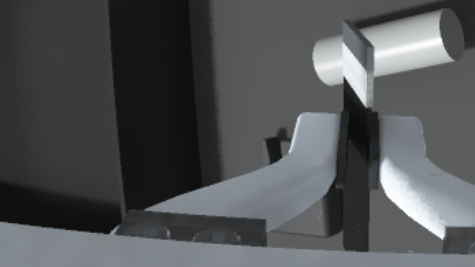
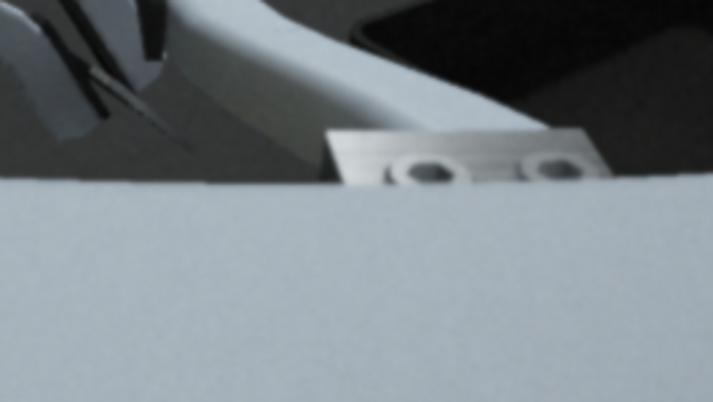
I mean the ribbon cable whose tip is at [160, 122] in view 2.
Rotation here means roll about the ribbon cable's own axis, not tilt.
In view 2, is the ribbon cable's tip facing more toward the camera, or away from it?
toward

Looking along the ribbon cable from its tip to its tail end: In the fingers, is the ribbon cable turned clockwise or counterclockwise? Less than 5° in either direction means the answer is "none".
counterclockwise

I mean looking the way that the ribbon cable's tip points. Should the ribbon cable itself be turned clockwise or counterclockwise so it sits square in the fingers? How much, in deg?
counterclockwise, 14°

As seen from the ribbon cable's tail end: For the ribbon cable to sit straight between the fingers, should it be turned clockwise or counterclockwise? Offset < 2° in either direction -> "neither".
counterclockwise
